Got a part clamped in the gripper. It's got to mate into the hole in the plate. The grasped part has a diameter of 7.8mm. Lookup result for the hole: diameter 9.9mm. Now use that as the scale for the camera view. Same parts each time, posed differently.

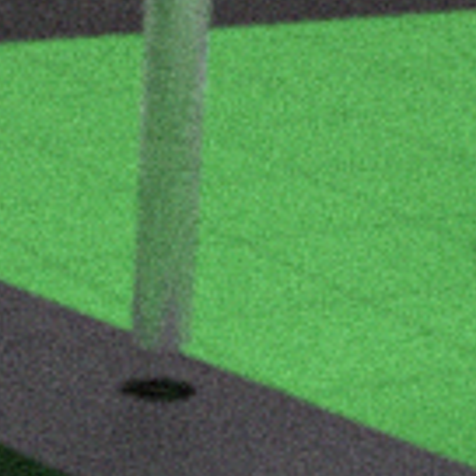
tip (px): (161, 340)
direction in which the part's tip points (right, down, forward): [-0.05, 0.92, 0.39]

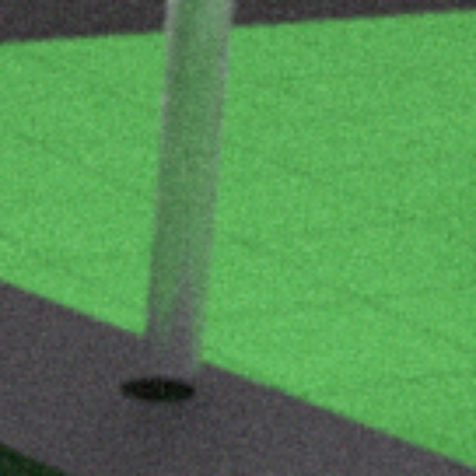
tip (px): (172, 365)
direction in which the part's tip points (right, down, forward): [-0.07, 0.92, 0.40]

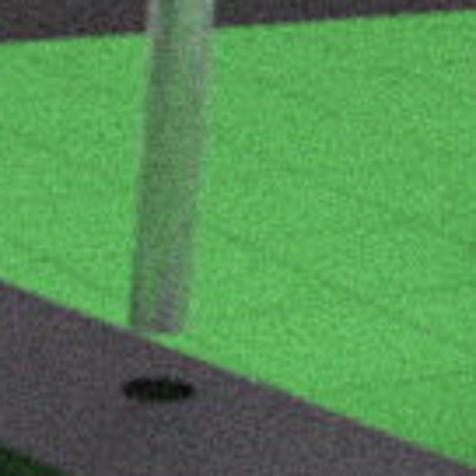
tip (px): (156, 326)
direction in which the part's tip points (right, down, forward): [-0.07, 0.92, 0.38]

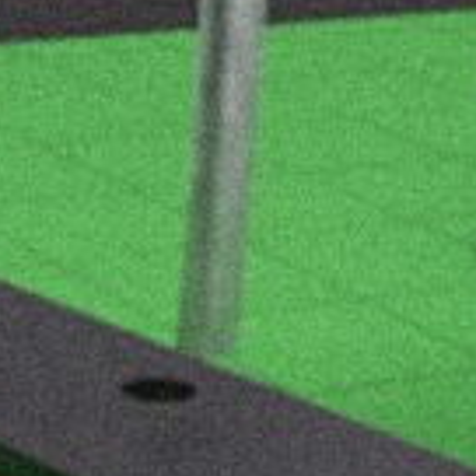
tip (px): (206, 351)
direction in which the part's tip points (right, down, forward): [-0.07, 0.95, 0.31]

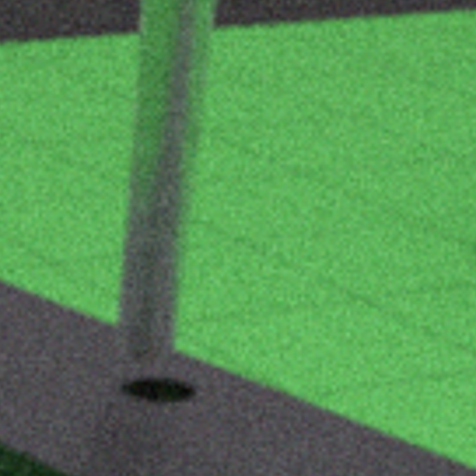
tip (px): (146, 338)
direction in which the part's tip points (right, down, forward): [-0.06, 0.53, 0.85]

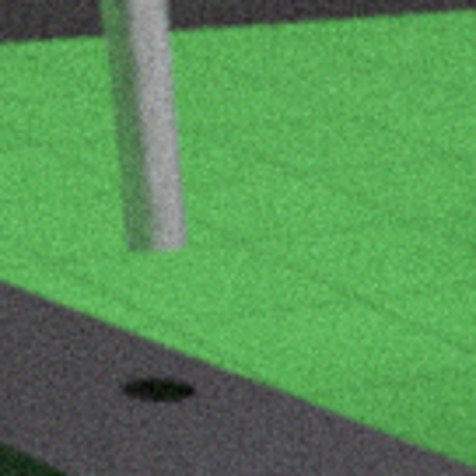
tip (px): (157, 246)
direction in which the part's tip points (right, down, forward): [0.09, 0.95, 0.30]

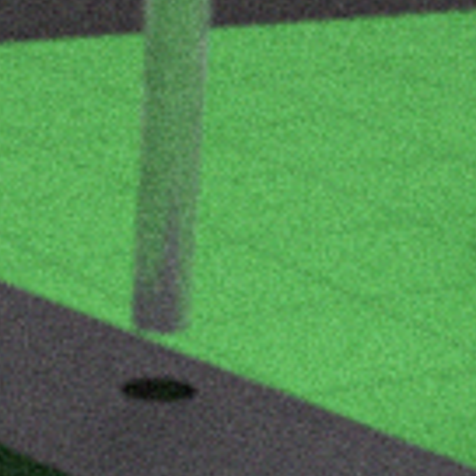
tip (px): (160, 323)
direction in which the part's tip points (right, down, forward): [-0.05, 0.88, 0.47]

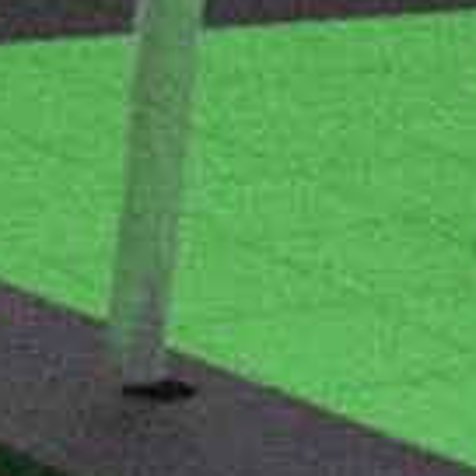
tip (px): (133, 373)
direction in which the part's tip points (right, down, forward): [-0.10, 0.90, 0.41]
